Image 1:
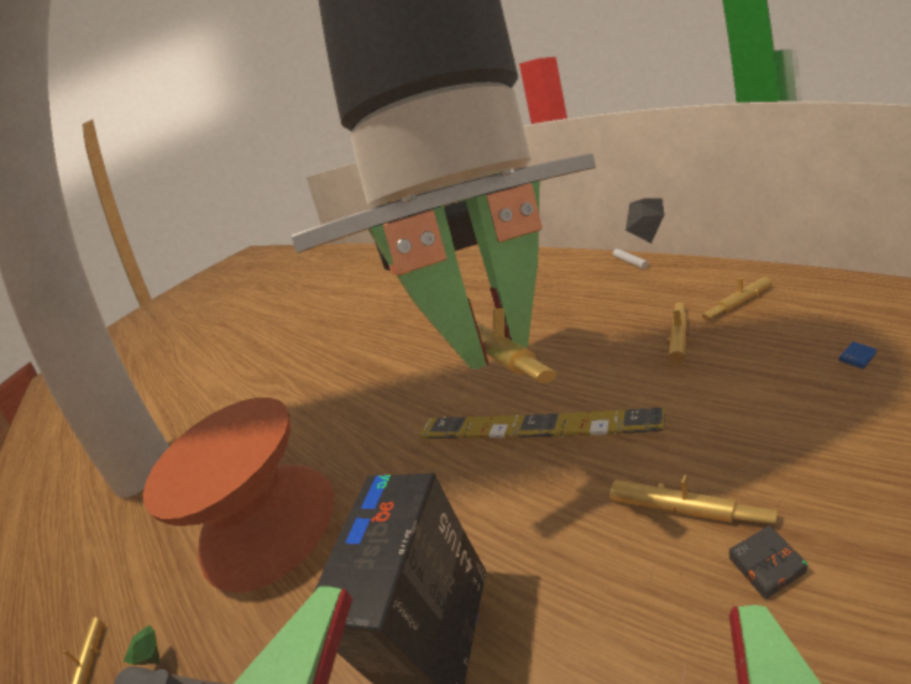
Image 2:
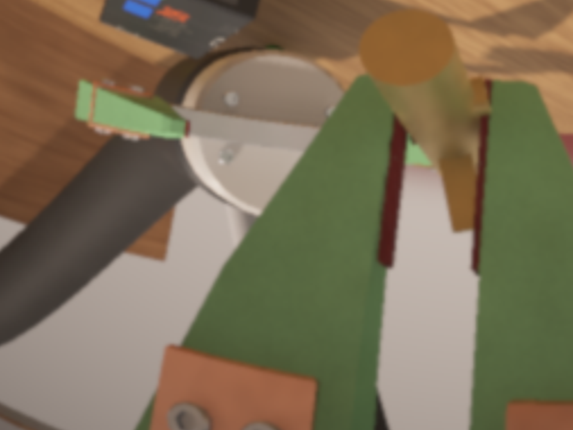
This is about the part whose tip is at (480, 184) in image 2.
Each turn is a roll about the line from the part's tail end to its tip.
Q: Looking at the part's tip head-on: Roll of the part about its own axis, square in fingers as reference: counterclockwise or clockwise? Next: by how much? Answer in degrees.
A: Clockwise, 14 degrees

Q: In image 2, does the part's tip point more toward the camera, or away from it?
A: Away

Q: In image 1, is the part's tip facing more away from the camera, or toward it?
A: Toward

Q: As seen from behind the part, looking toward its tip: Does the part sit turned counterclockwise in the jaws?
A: Yes
